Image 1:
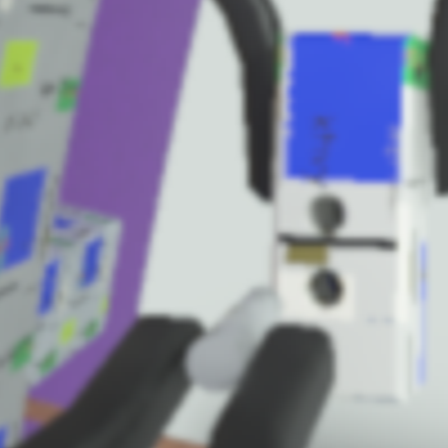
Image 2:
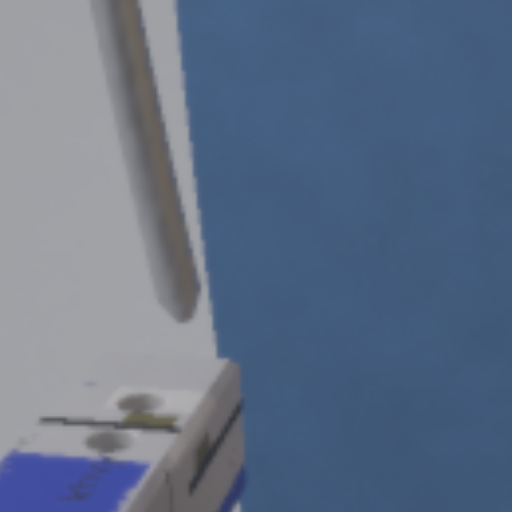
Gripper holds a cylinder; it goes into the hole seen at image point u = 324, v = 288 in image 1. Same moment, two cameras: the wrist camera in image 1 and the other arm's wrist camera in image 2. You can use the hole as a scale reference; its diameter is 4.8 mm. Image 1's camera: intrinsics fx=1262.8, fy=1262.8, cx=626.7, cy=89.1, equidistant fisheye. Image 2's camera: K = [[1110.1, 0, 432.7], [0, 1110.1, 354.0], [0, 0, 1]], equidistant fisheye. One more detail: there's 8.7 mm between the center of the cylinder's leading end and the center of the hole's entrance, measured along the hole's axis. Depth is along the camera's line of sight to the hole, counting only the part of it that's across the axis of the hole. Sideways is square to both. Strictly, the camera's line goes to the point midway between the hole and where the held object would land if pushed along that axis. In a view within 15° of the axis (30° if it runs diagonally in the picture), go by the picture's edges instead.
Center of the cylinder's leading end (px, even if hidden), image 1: [265, 302]
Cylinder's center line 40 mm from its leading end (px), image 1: [222, 355]
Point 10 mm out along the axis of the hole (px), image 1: [304, 297]
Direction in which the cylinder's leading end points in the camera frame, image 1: [-0.19, 0.06, 0.98]
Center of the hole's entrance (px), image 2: [141, 402]
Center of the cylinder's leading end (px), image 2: [184, 319]
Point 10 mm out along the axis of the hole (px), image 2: [134, 308]
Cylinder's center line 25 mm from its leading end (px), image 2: [128, 69]
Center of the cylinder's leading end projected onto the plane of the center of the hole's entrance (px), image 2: [190, 401]
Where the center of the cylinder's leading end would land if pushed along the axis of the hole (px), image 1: [285, 294]
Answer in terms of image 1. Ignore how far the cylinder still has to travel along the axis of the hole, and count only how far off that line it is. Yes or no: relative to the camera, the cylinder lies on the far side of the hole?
Yes
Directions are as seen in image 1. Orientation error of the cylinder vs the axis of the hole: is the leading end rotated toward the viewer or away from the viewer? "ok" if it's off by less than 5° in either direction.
Away
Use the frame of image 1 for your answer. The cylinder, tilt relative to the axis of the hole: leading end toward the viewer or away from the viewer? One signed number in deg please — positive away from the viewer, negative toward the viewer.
+9.6
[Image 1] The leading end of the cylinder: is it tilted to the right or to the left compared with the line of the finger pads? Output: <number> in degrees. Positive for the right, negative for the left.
-10.3
